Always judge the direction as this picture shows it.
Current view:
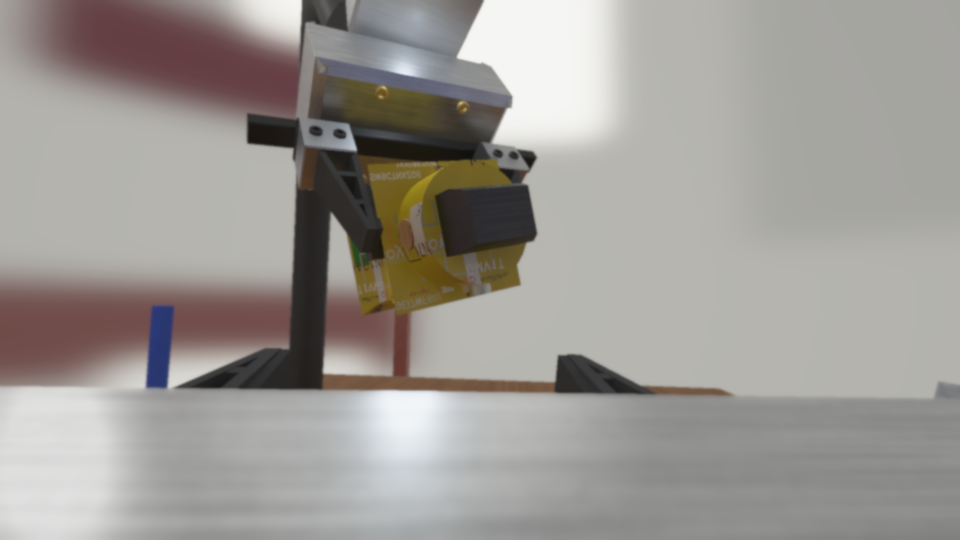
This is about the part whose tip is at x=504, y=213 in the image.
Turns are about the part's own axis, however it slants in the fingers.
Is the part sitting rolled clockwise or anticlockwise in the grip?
anticlockwise
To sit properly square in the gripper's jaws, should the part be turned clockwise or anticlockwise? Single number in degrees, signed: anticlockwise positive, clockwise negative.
-8.6
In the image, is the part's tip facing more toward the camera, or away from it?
toward
